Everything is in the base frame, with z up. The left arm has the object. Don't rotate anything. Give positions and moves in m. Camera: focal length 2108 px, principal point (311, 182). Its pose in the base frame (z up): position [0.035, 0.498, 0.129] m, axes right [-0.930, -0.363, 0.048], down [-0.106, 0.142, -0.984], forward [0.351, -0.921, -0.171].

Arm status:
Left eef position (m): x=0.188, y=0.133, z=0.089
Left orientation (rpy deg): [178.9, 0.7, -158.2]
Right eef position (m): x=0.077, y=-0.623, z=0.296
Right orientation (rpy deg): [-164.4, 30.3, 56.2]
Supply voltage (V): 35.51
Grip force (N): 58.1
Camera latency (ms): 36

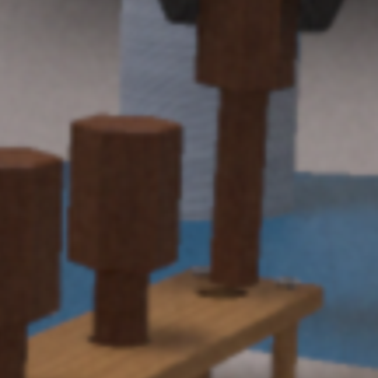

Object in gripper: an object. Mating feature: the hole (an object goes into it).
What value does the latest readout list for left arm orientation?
[178.9, 0.7, -158.2]
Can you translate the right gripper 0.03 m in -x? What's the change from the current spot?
x=-0.030, y=0.000, z=0.000
